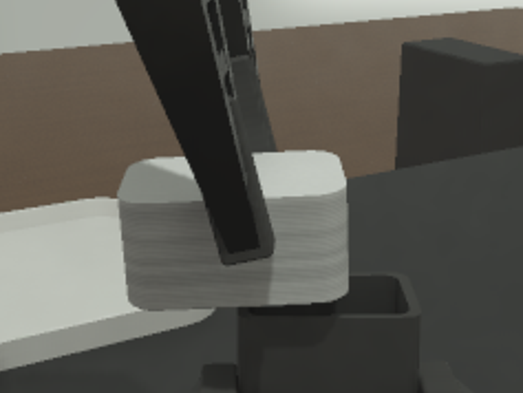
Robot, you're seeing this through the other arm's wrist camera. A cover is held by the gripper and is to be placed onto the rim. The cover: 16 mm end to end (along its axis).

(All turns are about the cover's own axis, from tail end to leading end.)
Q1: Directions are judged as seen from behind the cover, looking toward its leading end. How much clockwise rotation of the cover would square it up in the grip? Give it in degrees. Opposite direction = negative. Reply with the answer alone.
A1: 5

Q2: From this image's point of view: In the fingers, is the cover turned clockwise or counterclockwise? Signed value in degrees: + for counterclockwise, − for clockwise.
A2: 5

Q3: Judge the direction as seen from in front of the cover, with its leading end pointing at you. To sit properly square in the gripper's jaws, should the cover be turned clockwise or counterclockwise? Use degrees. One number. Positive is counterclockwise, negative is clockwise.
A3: 5
